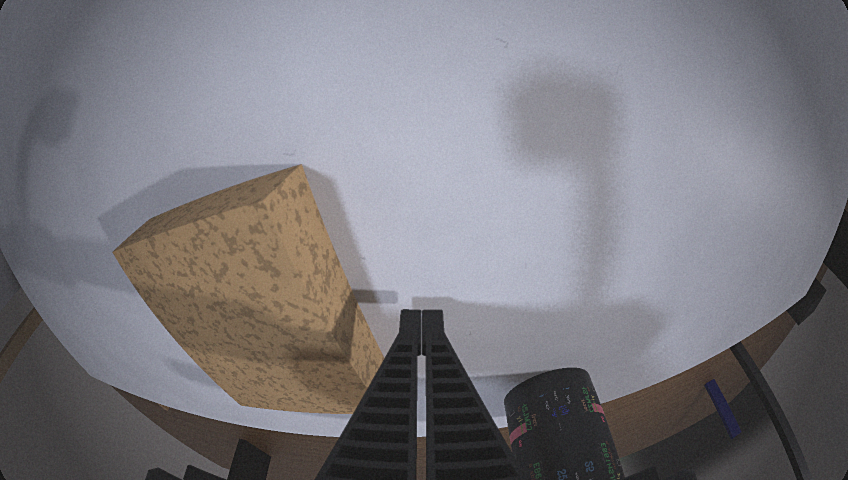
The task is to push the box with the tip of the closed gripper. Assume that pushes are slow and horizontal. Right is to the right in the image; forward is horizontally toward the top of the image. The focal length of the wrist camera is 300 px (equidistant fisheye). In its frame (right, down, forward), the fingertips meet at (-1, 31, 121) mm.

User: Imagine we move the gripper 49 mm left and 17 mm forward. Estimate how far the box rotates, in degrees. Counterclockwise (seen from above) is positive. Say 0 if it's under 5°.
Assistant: 15

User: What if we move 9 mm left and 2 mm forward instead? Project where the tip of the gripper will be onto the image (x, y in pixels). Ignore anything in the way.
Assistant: (399, 312)

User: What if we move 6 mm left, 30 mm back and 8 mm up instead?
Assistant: (409, 370)

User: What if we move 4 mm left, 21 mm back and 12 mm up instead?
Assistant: (411, 366)

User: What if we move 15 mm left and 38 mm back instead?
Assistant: (391, 365)

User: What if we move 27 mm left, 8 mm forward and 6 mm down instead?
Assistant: (357, 290)
